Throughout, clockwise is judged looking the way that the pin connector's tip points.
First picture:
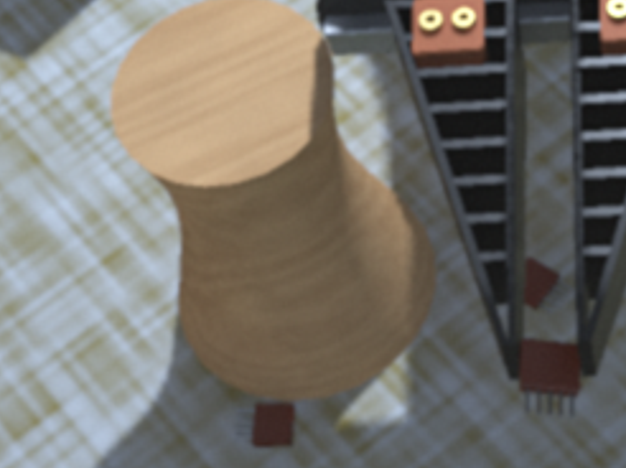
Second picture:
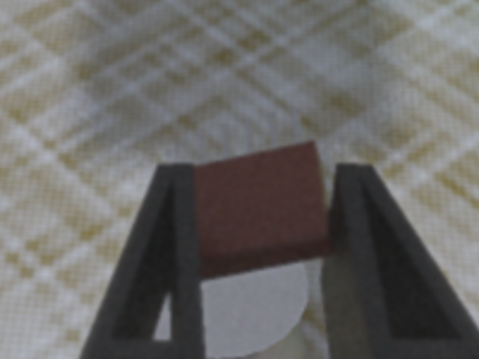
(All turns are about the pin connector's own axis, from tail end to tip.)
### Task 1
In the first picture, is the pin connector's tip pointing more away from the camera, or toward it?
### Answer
toward
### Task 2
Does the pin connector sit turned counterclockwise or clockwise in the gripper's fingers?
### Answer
counterclockwise
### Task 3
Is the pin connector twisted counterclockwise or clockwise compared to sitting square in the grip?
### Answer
counterclockwise
